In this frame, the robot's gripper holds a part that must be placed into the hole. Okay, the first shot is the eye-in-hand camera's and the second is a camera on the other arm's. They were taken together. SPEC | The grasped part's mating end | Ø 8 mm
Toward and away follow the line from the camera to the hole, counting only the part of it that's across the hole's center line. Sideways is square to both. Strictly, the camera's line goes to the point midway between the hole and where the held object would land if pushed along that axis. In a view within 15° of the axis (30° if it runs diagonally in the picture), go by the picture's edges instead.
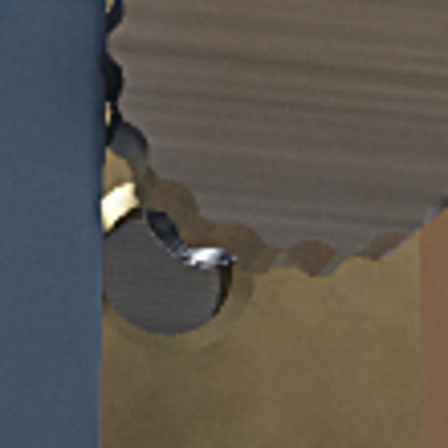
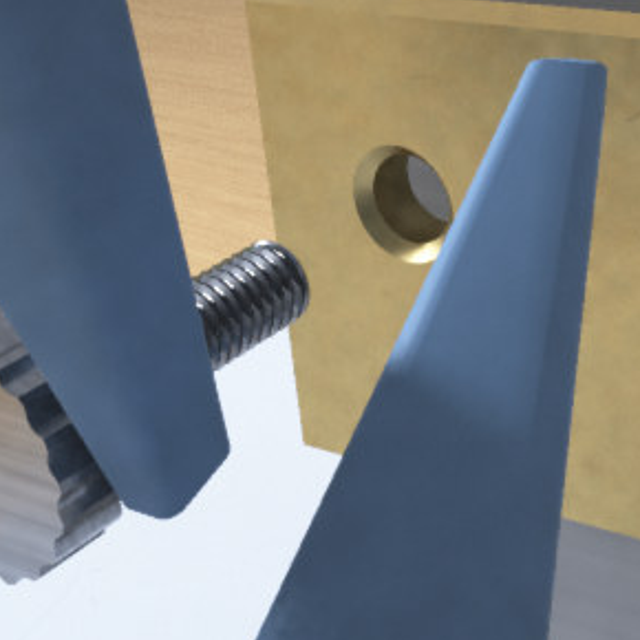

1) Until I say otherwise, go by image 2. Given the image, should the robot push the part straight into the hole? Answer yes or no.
Yes. It's lined up and straight, so push it straight in.
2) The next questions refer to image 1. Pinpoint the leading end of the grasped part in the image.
(203, 205)
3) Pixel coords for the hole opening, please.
(167, 263)
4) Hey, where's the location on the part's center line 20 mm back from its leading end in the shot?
(260, 123)
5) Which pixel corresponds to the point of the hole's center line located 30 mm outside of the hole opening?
(239, 162)
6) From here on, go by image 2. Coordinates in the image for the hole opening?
(402, 204)
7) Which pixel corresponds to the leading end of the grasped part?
(278, 279)
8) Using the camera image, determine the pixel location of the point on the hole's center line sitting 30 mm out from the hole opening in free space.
(183, 334)
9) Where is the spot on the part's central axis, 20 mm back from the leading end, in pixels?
(106, 382)
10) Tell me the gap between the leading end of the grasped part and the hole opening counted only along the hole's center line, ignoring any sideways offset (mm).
18.6
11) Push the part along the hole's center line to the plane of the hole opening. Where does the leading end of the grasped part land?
(404, 204)
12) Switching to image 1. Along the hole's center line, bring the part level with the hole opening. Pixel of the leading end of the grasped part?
(163, 263)
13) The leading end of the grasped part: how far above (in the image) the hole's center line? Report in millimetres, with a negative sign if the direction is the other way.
0.0
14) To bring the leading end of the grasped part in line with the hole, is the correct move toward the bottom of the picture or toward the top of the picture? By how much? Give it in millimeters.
0.0 mm
